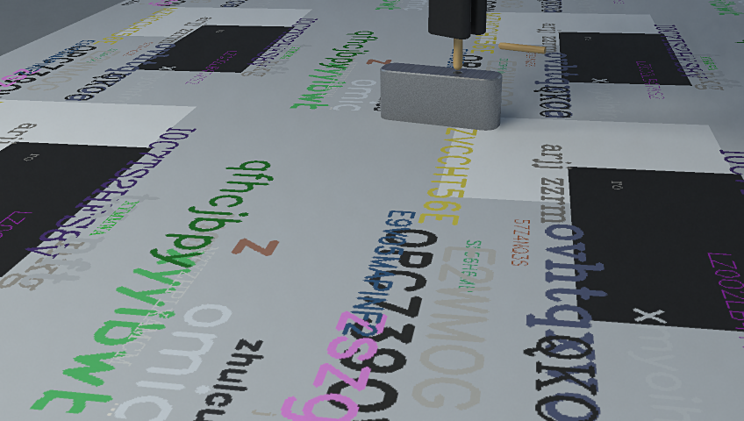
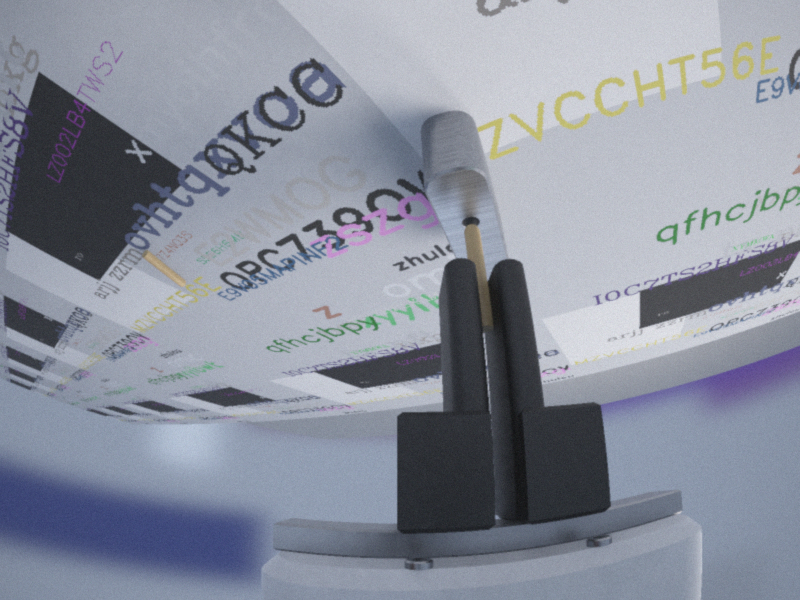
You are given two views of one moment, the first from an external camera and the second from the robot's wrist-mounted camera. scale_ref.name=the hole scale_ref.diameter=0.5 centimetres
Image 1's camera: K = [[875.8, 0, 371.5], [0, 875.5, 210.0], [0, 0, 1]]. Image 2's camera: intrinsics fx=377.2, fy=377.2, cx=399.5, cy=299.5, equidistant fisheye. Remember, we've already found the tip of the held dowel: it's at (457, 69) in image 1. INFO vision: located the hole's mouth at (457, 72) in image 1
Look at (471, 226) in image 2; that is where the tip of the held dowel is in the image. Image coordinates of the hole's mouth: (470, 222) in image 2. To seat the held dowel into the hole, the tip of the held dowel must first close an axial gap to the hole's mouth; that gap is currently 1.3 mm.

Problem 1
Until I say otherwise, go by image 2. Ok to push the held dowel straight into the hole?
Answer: Yes. It's lined up and straight, so slide it straight in.
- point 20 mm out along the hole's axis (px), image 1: (458, 31)
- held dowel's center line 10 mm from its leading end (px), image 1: (458, 49)
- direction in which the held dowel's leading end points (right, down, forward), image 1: [0.02, 0.91, 0.41]
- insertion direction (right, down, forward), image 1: [0.02, 0.91, 0.41]
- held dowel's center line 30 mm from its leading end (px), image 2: (483, 324)
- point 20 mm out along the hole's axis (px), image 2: (478, 283)
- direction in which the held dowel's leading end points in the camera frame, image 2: [-0.01, -0.89, 0.47]
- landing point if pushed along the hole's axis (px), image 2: (470, 222)
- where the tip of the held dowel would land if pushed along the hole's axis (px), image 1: (457, 72)
